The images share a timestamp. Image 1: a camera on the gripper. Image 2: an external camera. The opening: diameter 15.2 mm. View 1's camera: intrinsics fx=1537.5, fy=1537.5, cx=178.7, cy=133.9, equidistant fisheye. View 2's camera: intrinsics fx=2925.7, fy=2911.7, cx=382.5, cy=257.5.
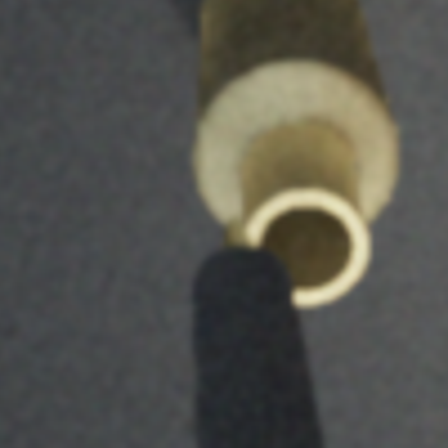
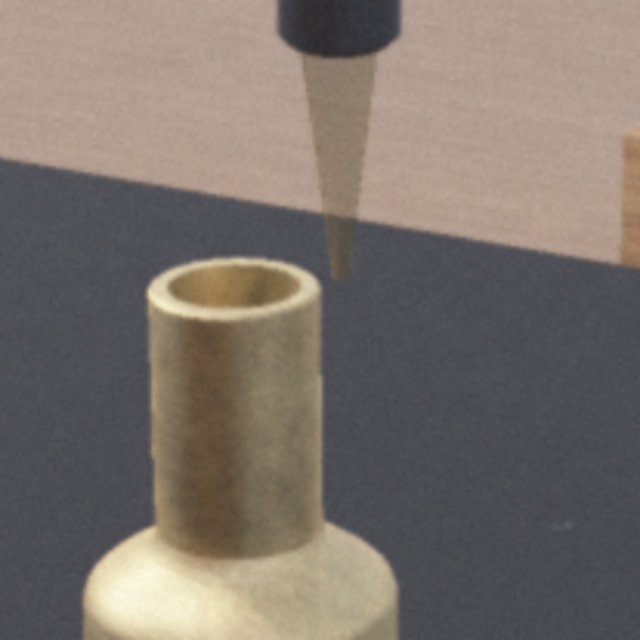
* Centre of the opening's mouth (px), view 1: (305, 248)
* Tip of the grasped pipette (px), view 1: (234, 220)
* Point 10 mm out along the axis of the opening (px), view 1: (308, 276)
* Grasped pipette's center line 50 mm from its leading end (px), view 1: (249, 351)
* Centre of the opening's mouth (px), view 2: (234, 286)
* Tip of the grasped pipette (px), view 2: (341, 277)
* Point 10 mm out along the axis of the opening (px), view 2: (232, 202)
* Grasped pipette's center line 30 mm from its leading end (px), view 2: (339, 27)
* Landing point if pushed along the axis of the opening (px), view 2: (341, 287)
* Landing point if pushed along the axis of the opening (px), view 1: (234, 217)

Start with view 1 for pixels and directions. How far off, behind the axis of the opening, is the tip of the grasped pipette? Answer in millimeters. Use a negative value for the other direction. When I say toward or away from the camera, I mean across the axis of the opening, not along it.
-6

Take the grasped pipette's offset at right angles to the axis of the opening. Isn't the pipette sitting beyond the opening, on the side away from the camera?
No

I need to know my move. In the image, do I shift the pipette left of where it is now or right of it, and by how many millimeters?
Right of it, 11 mm

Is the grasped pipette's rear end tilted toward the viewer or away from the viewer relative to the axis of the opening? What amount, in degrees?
Toward, 5 degrees

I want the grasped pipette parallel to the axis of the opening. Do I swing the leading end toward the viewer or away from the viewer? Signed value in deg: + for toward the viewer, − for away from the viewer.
5

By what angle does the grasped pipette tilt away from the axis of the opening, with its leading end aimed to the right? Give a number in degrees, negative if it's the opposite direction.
-2

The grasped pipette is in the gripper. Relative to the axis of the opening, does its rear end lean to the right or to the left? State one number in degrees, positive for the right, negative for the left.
2

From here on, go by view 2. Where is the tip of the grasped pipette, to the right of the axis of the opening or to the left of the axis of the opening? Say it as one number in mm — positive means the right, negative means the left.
12

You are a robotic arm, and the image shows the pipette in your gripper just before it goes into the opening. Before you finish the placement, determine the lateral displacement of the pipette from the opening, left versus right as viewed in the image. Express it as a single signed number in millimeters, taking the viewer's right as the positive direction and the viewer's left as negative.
+12 mm
